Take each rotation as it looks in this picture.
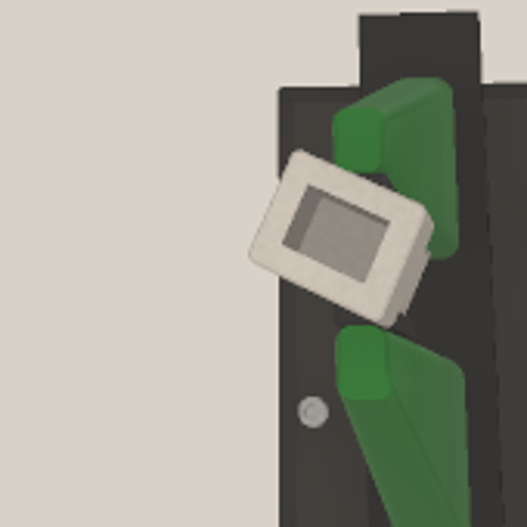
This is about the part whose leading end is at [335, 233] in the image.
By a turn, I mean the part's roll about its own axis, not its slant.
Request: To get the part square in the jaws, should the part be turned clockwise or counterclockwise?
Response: Counterclockwise
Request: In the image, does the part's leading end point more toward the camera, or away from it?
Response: Toward
